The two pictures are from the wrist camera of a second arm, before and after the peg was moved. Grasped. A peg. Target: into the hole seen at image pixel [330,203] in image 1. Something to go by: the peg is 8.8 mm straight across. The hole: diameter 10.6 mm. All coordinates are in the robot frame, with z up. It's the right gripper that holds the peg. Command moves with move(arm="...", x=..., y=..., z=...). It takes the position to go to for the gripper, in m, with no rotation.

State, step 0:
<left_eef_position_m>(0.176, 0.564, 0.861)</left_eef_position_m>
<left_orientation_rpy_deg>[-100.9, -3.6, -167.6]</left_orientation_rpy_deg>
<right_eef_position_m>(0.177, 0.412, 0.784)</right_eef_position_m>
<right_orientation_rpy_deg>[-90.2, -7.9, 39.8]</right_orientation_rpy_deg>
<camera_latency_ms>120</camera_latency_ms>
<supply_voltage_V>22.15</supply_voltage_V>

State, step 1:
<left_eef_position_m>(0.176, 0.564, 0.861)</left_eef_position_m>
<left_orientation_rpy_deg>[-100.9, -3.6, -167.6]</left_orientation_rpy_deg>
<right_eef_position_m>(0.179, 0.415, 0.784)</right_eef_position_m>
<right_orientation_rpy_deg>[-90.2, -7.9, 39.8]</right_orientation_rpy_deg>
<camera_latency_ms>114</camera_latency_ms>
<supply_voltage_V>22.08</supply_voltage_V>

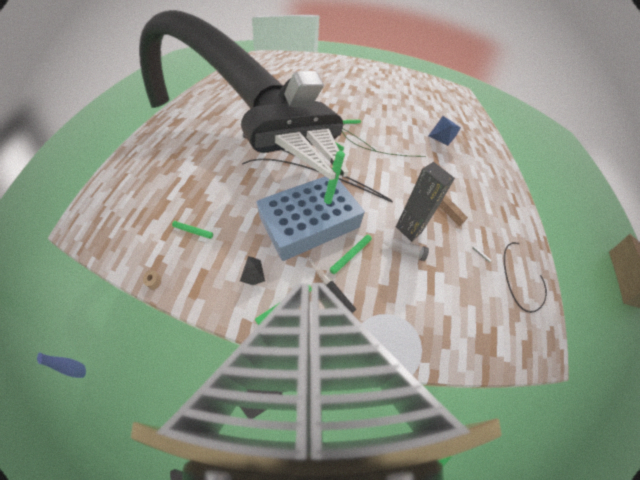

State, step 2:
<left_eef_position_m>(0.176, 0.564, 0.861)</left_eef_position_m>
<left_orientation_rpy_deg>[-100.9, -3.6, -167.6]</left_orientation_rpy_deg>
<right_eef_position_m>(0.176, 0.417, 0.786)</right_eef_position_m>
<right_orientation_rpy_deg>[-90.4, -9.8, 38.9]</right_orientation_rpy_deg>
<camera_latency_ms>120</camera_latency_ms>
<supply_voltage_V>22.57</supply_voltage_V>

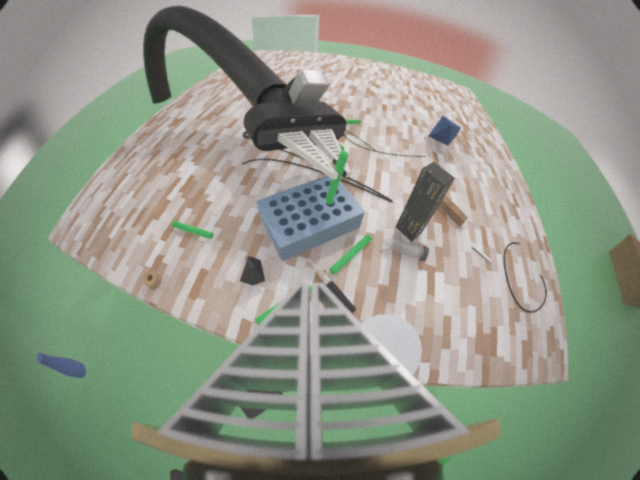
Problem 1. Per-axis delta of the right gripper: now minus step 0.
(-0.001, 0.005, 0.002)
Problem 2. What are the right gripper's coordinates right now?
(0.176, 0.417, 0.786)
